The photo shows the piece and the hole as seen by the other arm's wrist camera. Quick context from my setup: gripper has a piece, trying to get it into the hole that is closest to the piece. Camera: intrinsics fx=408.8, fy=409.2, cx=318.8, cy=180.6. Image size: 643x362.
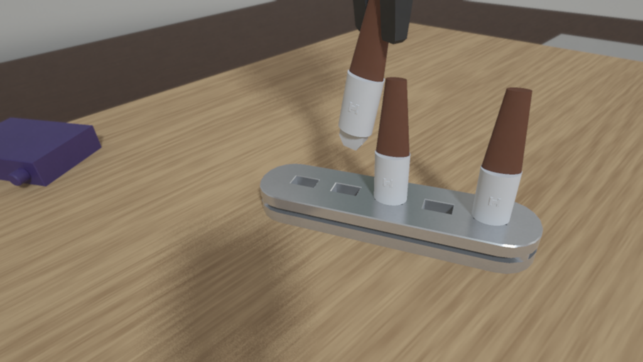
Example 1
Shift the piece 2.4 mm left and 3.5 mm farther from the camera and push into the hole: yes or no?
No. Swing the piece's top 11 degrees left and 3 degrees farther from the camera, pivoting on its tip. Turn it 9 degrees counterclockwise, as seen from its top. Then make that move, and push it straight in.
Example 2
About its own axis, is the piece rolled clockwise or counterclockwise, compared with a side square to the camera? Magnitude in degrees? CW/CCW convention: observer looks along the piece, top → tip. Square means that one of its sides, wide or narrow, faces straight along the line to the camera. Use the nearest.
Clockwise, 22 degrees
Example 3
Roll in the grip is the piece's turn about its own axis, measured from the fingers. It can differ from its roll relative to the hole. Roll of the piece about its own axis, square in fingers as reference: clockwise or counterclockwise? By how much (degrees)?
Counterclockwise, 32 degrees
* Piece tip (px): (351, 146)
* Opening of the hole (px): (345, 189)
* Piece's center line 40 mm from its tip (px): (374, 34)
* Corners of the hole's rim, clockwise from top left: (336, 182), (360, 187), (356, 195), (330, 190)
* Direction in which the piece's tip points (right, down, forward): [-0.13, 0.79, 0.60]
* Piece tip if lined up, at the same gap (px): (344, 142)
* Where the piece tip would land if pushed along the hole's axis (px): (352, 194)
